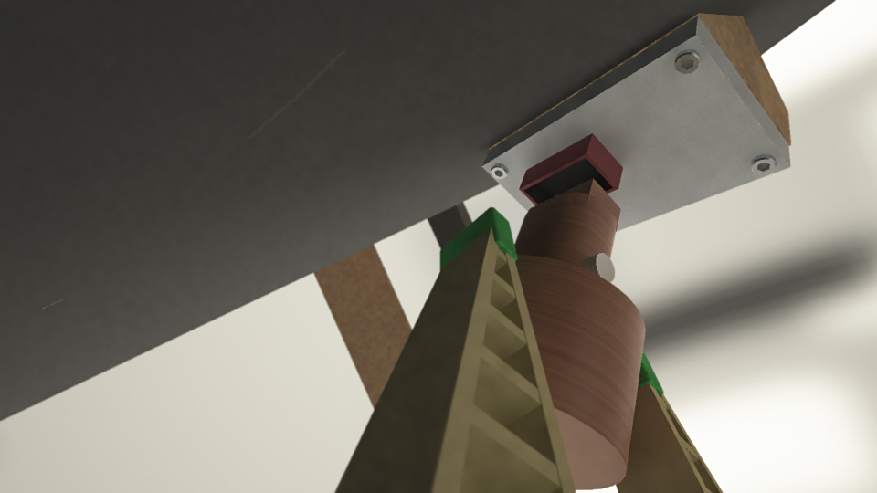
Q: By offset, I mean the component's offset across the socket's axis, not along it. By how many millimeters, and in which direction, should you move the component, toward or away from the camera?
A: 1.1 mm away from the camera
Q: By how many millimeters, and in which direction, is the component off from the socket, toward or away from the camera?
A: 1.1 mm toward the camera
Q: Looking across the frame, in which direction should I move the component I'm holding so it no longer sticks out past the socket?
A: To the left.
